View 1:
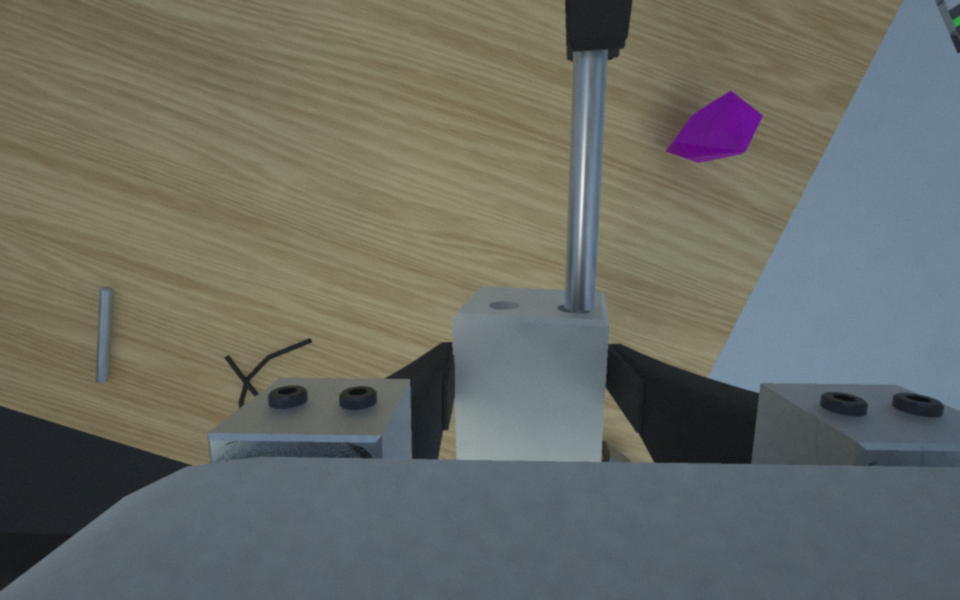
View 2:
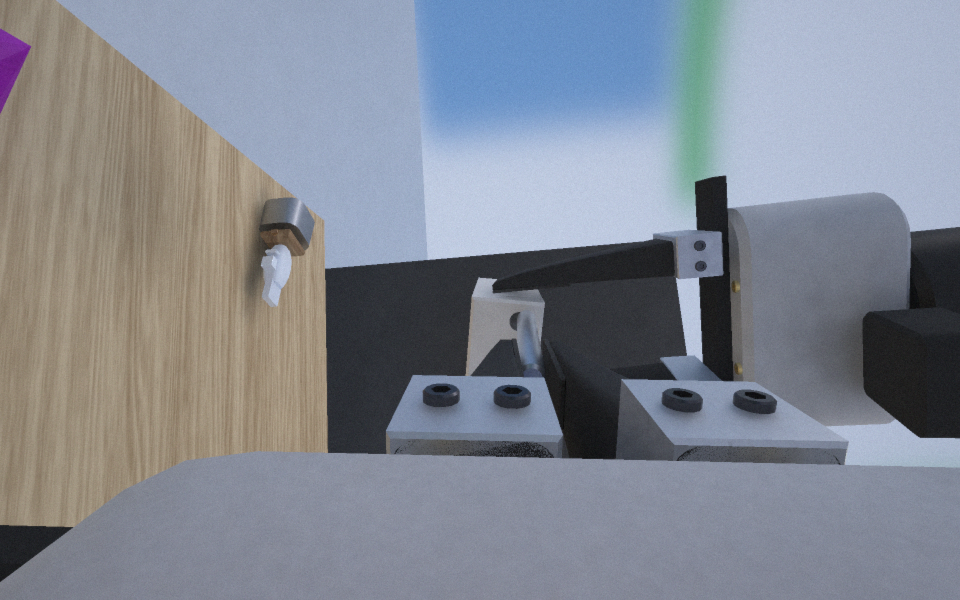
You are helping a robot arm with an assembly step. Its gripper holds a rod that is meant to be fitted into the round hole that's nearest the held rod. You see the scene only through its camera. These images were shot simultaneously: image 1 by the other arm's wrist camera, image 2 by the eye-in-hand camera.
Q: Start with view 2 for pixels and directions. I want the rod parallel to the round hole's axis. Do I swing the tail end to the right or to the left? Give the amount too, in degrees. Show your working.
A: Tip at (526, 318)
50 mm back along its center line: (529, 351)
If it were straight, that would be at (534, 351)
The difference has a component of 5.2 px to the left
At about 3.11 px/mm, that's 5.2 / 3.11 = 1.7 mm
Its tail end leans asin(1.7 / 50) = 2° that way, so its tip points to the right
So: 2° right
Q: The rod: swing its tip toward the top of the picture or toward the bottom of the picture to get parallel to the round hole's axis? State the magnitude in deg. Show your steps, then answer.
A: Tip at (526, 318)
50 mm back along its center line: (529, 351)
If it were straight, that would be at (534, 351)
The difference has a component of 0.7 px toward the top of the picture
At about 2.99 px/mm, that's 0.7 / 2.99 = 0.2 mm
Its tail end leans asin(0.2 / 50) = 0° that way
So: 0°
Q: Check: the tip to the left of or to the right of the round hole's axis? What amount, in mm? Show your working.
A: Tip at (526, 318), round hole at (519, 321)
Gap along the axis ≈ 0.2 mm
Pushed straight in, it lands at (526, 318)
Its miss has a component of 6.8 px to the right
Scale that way ≈ 2.34 px/mm
Offset = 6.8 / 2.34 = 2.9 mm
So: 2.9 mm right
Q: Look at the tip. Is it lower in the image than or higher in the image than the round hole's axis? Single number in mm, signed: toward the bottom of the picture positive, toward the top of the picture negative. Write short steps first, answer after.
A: Tip at (526, 318), round hole at (519, 321)
Gap along the axis ≈ 0.2 mm
Pushed straight in, it lands at (526, 318)
Its miss has a component of 3.2 px toward the top of the picture
Scale that way ≈ 2.28 px/mm
Offset = 3.2 / 2.28 = 1.4 mm
So: -1.4
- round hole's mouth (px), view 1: (573, 308)
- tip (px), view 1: (579, 310)
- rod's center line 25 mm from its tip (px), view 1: (583, 213)
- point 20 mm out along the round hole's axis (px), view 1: (575, 233)
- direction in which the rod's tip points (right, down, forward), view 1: [0.01, 0.97, 0.24]
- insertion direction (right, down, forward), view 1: [0.02, 0.96, 0.27]
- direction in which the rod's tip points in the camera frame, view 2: [0.08, -0.17, 0.98]
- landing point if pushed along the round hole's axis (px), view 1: (579, 311)
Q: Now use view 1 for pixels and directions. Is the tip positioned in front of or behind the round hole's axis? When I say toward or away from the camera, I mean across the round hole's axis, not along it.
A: in front
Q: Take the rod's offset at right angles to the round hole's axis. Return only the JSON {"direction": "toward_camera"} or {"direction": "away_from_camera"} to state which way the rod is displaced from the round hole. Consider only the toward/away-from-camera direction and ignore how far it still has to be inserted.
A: {"direction": "toward_camera"}
